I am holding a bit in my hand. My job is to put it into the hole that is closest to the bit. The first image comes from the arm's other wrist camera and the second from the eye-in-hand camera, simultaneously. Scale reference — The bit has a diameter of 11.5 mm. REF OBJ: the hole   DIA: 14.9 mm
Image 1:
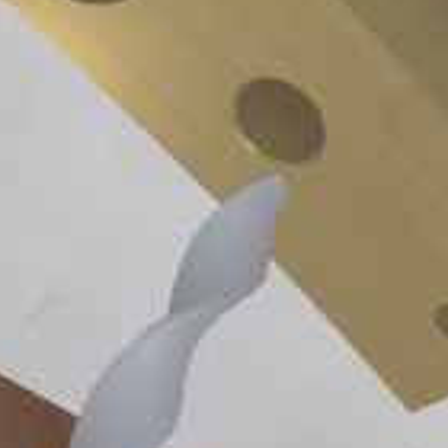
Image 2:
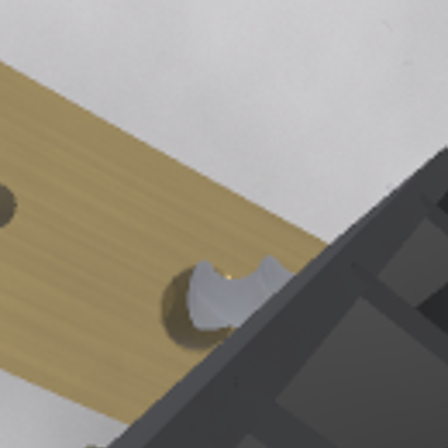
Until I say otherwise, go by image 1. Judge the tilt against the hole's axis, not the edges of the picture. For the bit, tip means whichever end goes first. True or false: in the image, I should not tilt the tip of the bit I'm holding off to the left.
True
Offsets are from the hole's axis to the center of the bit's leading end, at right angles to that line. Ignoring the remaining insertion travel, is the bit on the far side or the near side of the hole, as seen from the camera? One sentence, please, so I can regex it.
It is on the far side.
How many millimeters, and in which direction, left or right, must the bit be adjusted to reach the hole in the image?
6 mm, left
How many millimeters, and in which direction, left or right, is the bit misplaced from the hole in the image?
6 mm, right
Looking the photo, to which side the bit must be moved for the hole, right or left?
Left
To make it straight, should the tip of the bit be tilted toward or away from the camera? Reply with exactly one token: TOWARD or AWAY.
AWAY
